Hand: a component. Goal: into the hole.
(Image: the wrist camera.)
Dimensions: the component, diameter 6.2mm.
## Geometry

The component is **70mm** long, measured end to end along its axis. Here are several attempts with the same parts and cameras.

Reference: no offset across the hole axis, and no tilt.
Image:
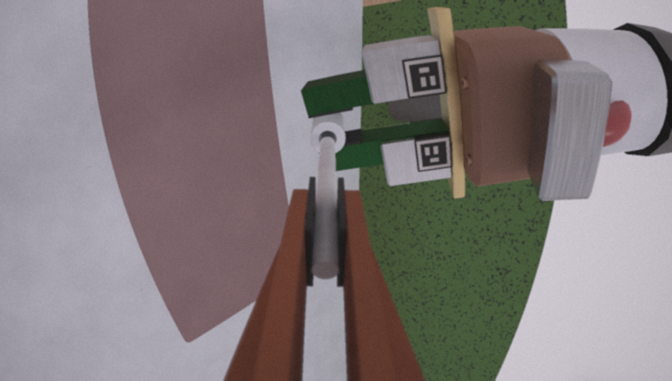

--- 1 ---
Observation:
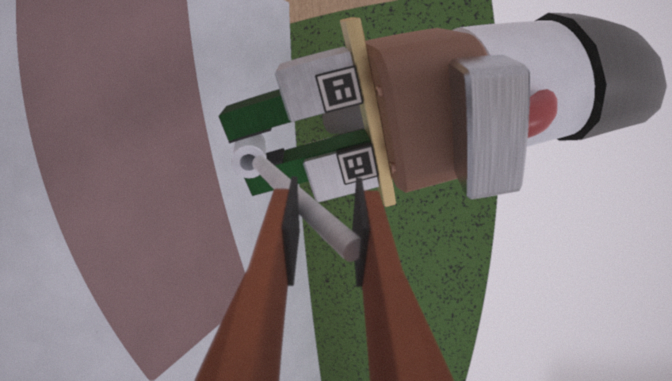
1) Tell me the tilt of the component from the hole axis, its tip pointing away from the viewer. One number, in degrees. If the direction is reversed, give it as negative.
+7
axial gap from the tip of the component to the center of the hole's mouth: 0.0043 m

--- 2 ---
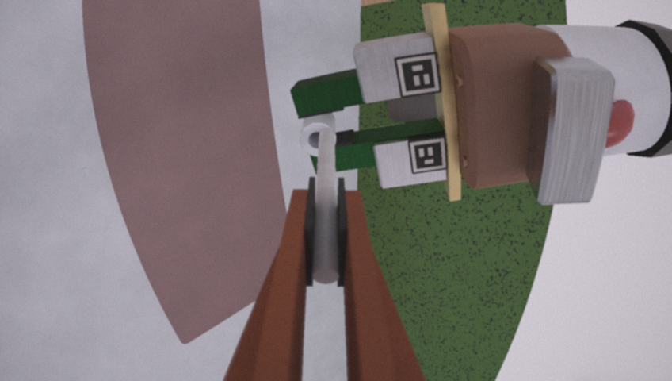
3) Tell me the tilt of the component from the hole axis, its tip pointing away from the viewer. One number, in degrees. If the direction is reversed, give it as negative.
-5
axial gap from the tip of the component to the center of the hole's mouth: 0.0004 m

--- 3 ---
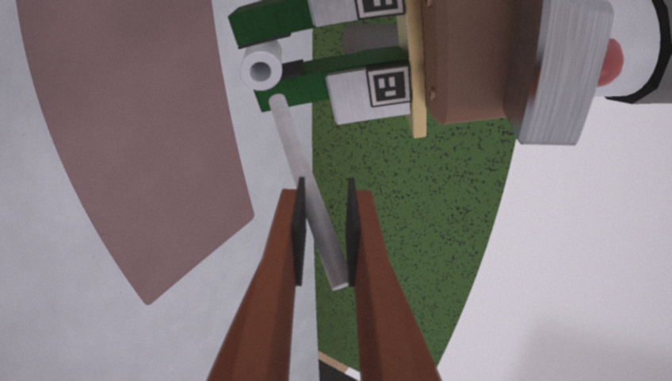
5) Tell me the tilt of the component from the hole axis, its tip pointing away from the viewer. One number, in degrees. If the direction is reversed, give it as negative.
-16
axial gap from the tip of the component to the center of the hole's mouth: 0.0013 m
